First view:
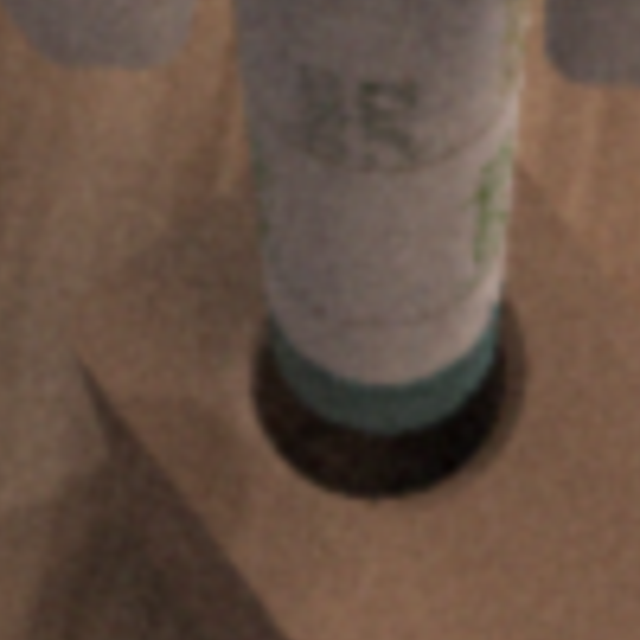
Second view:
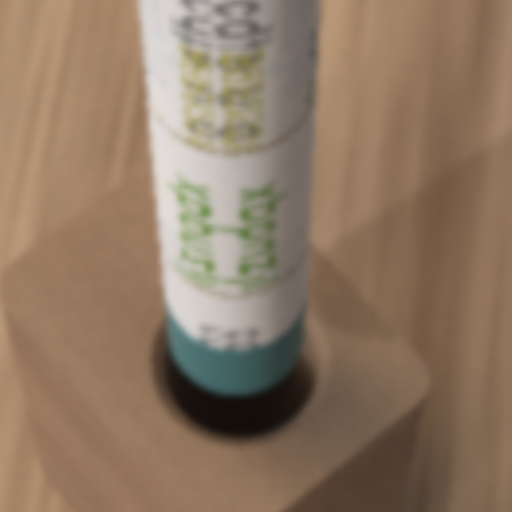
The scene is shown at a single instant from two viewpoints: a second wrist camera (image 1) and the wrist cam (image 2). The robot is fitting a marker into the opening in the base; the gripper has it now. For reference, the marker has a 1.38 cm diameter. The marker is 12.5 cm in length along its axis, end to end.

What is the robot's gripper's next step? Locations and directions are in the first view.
It's lined up and straight, so guide it straight in.
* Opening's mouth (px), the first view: [377, 370]
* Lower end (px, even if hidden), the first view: [383, 326]
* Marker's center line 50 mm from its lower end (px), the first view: [380, 49]
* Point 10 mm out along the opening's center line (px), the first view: [375, 327]
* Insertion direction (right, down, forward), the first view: [0.02, 0.24, 0.97]
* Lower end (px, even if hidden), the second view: [236, 334]
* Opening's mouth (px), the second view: [240, 360]
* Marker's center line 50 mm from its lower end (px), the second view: [232, 92]
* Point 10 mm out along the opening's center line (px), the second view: [240, 322]
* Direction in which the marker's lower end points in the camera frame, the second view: [0.02, 0.48, 0.88]
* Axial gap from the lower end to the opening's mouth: 8.4 mm
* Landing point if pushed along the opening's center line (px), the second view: [237, 365]
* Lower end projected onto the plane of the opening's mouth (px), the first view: [384, 362]
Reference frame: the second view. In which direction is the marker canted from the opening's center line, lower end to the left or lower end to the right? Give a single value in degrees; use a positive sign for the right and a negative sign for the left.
0
